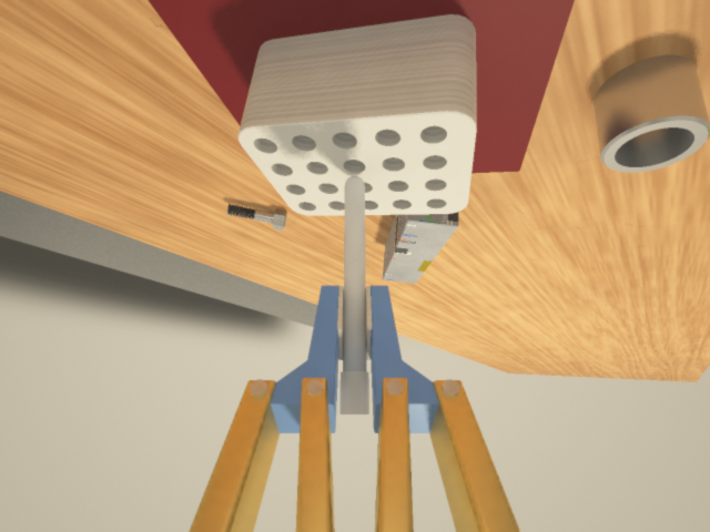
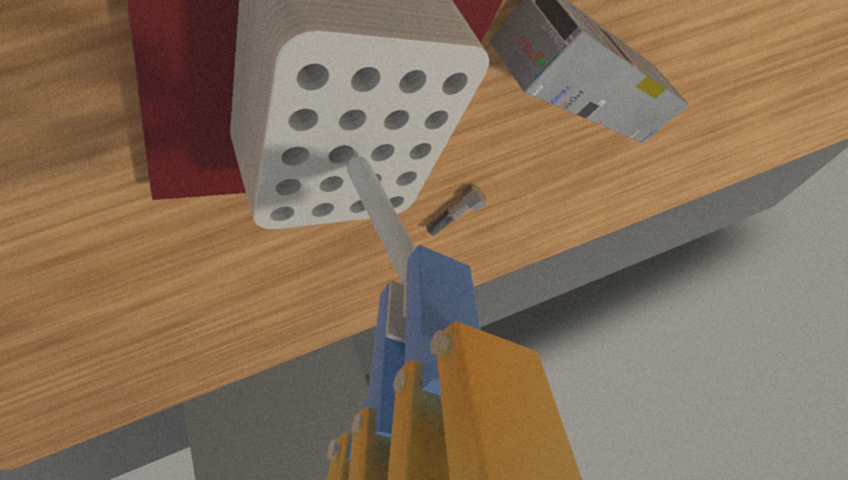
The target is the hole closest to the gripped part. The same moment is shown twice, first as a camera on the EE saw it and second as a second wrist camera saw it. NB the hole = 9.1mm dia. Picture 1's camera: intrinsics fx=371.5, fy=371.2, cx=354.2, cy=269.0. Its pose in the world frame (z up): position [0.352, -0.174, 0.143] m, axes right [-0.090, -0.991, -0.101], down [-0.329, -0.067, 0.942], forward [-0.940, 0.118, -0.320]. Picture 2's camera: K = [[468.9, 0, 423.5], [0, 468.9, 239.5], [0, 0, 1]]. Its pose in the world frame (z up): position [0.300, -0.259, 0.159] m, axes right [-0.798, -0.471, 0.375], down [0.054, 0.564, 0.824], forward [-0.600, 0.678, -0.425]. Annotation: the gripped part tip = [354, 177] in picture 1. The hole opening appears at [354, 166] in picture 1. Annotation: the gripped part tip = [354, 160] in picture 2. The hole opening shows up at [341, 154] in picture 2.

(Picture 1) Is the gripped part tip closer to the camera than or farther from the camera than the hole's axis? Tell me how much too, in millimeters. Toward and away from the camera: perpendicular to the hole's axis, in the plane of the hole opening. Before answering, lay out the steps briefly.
Picture 1: tip at [354, 177], hole at [354, 166]
Picture 2: tip at [354, 160], hole at [341, 154]
Let g be the gap along the axis, d the offset away from picture 1's camera, and s the offset to the right in picture 1
s ≈ 0.6 mm
In picture 1 it looks 4.4 mm out along the axis: 0.83 g + 0.56 d = 4.4
In picture 2 it looks 3.5 mm across the axis (right is positive): 0.71 d + 0.7 s = 3.5
Solving: g = 2.4 mm, d = 4.3 mm
=> 4.3 mm farther

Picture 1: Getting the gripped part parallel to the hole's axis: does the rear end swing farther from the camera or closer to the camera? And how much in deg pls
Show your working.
If it were straight, the gripped part would be seen about 58° from end-on
It's seen about 57° from end-on
Its rear end leans 58 - 57 = 1° closer to the camera, so its tip points farther from the camera
=> 1° farther

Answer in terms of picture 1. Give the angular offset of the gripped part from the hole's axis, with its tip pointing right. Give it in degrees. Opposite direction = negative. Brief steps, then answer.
Tip at [354, 177]
50 mm back along its center line: [354, 295]
If it were straight, that would be at [340, 294]
The difference has a component of 13.7 px right
At about 2.72 px/mm, that's 13.7 / 2.72 = 5.0 mm
Its rear end leans asin(5.0 / 50) = 6° that way, so its tip points left
=> -6
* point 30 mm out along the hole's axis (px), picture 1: [346, 234]
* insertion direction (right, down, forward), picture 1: [0.10, -0.94, 0.32]
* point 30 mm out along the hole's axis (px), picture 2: [369, 225]
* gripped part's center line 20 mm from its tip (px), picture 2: [376, 202]
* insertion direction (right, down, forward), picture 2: [-0.37, -0.82, 0.43]
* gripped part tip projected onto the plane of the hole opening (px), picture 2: [352, 155]
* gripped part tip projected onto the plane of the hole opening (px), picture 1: [355, 172]

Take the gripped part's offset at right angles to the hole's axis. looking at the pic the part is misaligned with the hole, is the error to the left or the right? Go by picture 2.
to the right
